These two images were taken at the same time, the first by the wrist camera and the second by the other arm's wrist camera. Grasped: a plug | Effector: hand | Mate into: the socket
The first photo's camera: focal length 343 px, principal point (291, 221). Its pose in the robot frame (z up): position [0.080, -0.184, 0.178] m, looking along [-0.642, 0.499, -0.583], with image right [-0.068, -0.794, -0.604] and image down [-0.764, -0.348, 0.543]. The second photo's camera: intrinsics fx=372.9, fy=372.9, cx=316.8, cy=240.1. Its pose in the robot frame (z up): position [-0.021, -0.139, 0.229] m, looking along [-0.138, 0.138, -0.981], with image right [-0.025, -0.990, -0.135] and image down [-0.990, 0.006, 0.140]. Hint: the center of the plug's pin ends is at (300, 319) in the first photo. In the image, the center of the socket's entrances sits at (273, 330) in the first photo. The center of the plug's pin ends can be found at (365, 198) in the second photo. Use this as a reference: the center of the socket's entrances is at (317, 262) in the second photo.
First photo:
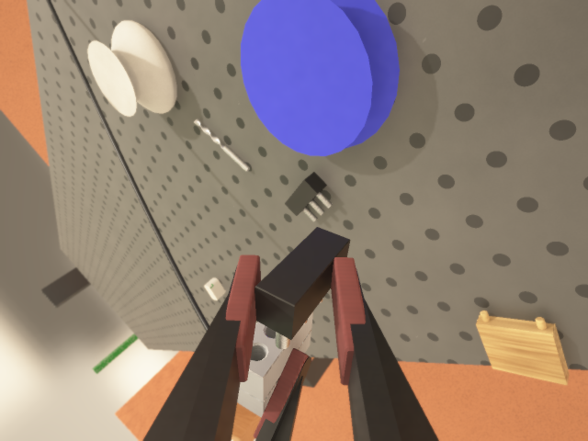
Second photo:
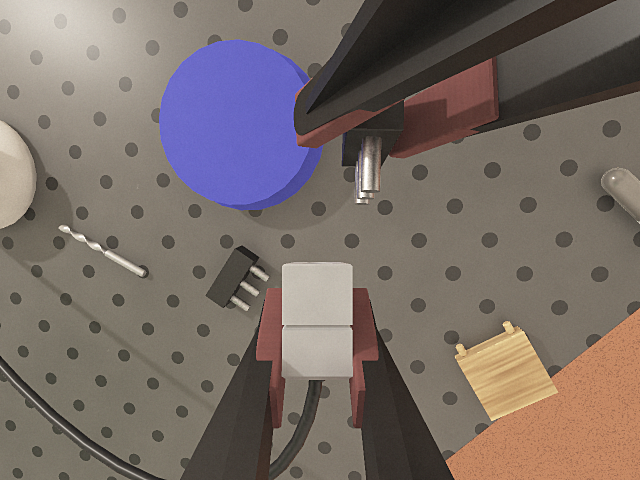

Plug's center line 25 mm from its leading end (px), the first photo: (307, 265)
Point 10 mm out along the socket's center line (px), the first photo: (274, 312)
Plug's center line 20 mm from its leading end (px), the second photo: (367, 126)
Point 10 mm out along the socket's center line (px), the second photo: (317, 228)
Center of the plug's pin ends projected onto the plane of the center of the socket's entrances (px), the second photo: (366, 263)
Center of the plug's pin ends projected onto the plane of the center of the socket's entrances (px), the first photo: (298, 352)
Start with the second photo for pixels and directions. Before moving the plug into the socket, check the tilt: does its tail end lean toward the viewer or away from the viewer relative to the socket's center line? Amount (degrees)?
Toward, 1°
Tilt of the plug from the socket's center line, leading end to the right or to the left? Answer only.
Left
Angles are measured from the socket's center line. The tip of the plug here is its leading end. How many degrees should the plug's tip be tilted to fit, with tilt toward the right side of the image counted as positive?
2°
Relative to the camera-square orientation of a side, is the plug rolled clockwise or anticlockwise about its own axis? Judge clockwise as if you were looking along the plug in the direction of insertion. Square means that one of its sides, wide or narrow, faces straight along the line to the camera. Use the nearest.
Anticlockwise
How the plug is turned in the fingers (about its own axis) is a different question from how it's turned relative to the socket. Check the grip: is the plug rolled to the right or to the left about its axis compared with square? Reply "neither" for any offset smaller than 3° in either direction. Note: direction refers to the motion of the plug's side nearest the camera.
Left
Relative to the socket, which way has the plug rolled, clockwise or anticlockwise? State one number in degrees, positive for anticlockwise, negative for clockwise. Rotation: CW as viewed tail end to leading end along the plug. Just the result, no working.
-2
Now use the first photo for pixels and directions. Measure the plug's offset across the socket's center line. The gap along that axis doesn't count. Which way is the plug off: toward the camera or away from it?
Toward the camera, 10.0 mm.
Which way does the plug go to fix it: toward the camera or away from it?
Away from the camera, 10.0 mm.
